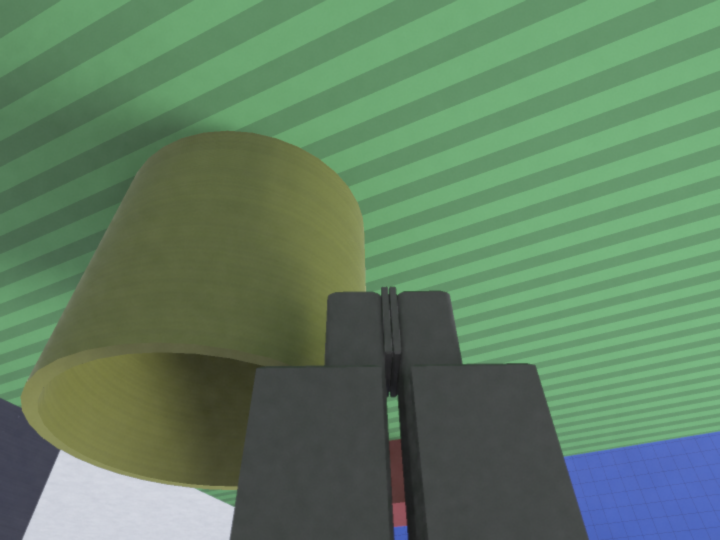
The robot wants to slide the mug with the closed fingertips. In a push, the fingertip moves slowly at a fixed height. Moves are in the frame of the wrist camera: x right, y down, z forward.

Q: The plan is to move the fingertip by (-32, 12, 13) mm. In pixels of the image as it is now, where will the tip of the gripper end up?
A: (255, 357)

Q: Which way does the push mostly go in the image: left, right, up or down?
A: left

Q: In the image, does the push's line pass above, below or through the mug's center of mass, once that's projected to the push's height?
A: Above it

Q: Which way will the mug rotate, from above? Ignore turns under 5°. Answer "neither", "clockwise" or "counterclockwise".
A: counterclockwise
